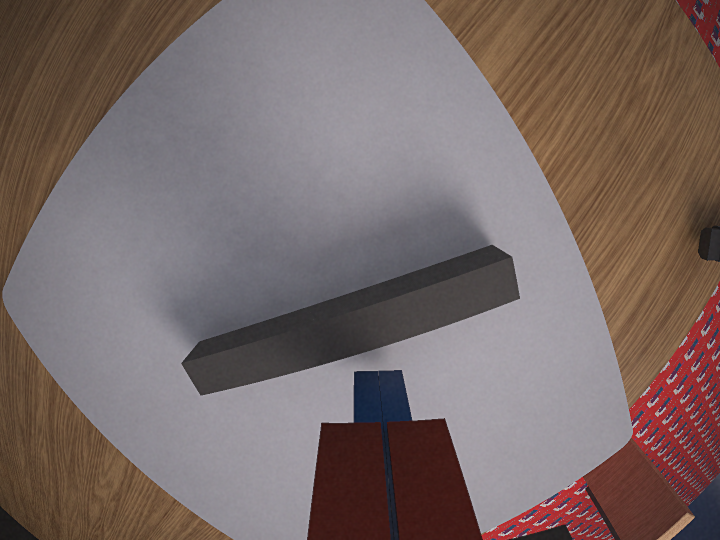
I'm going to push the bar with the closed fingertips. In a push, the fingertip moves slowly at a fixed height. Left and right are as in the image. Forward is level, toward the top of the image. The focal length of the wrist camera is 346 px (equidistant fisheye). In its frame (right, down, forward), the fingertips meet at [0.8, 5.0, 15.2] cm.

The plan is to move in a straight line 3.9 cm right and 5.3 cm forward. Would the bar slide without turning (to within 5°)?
No.

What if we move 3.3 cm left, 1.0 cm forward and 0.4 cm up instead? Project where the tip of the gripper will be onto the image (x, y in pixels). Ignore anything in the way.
[303, 363]

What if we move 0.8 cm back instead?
[376, 392]

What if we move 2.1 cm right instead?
[423, 377]

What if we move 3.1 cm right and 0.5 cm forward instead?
[445, 368]

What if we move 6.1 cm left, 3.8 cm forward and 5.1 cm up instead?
[184, 362]
